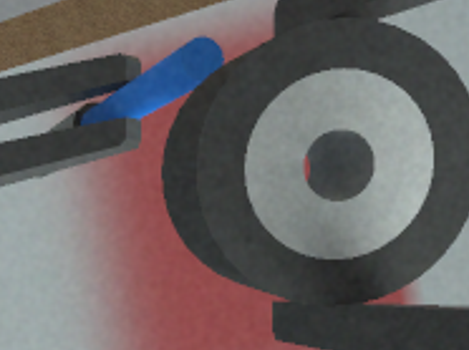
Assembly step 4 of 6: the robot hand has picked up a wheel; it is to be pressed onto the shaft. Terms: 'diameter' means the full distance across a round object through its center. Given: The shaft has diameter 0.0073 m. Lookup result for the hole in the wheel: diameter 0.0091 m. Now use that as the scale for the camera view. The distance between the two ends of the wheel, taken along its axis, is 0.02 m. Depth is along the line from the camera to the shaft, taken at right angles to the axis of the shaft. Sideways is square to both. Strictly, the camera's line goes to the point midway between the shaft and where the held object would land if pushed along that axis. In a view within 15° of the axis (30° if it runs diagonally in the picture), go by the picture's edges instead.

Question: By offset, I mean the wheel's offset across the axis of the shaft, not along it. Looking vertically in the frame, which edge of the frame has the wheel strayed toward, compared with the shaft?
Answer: The bottom edge
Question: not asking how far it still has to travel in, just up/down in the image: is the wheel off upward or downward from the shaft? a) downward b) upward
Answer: a
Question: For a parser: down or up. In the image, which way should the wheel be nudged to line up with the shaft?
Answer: up
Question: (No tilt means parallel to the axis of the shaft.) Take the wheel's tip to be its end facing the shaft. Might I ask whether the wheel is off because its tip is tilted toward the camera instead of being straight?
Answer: No
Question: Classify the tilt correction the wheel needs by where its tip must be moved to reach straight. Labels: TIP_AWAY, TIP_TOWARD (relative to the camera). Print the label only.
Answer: TIP_TOWARD
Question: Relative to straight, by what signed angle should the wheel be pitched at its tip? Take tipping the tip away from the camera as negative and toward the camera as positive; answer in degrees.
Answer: +11°
